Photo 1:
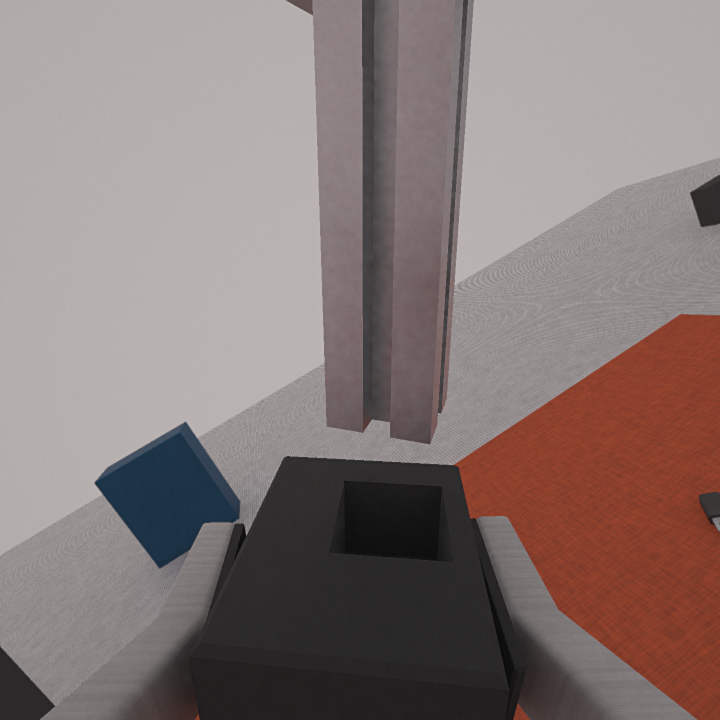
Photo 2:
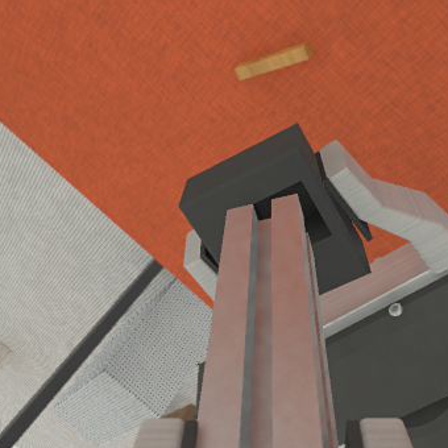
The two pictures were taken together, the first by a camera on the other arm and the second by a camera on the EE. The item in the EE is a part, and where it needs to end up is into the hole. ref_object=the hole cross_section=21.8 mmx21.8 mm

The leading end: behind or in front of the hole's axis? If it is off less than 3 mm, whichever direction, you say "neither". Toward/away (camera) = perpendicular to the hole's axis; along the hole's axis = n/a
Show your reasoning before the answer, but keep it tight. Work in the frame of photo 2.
Photo 2: leading end at [271, 232], hole at [286, 223]
Photo 1: leading end at [390, 411], hole at [391, 515]
Let g be the gap along the axis, d the offset away from photo 2's camera, and s the offset to the right in photo 2
s ≈ -4.7 mm
In photo 2 it looks 2.4 mm out along the axis: 0.48 g + 0.88 d + 0.02 s = 2.4
In photo 1 it looks 20.0 mm out along the axis: 0.78 g - 0.56 d - 0.29 s = 20.0
Solving: g = 18.6 mm, d = -7.3 mm
Final answer: In front
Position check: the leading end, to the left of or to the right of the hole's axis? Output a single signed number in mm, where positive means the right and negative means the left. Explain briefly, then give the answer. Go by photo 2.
Leading end at [271, 232], hole at [286, 223]
Gap along the axis ≈ 18.8 mm
Pushed straight in, it lands at [271, 202]
Its miss has a component of 14.8 px to the left
Scale that way ≈ 3.17 px/mm
Offset = 14.8 / 3.17 = 4.7 mm
Final answer: -4.7
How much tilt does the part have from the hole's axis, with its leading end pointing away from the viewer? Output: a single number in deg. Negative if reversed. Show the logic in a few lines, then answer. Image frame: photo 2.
If it were straight, the part would be seen about 29° from end-on
It's seen about 30° from end-on
Its tail end leans 30 - 29 = 1° away from the viewer, so its leading end points toward the viewer
Final answer: -1
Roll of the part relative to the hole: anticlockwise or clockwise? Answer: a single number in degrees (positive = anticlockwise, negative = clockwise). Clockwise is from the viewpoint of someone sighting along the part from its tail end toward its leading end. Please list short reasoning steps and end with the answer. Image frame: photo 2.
Across its leading end, its midline runs from [237, 239] to [305, 224]
Matched to the hole, that would run from [240, 246] to [302, 217]
So it's rolled about 14° clockwise
Final answer: -14
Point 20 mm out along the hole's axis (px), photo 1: [394, 426]
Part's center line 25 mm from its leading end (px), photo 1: [393, 291]
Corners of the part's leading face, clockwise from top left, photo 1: [360, 387], [446, 398], [430, 444], [326, 426]
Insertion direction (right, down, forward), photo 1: [0.01, 0.95, 0.31]
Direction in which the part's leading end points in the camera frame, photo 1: [0.01, 0.94, 0.33]
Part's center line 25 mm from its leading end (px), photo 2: [271, 284]
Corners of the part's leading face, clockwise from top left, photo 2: [227, 209], [297, 193], [313, 253], [246, 268]
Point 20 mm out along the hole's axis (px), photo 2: [288, 256]
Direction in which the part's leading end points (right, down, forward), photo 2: [0.00, -0.44, 0.90]
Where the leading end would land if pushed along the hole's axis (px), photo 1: [388, 489]
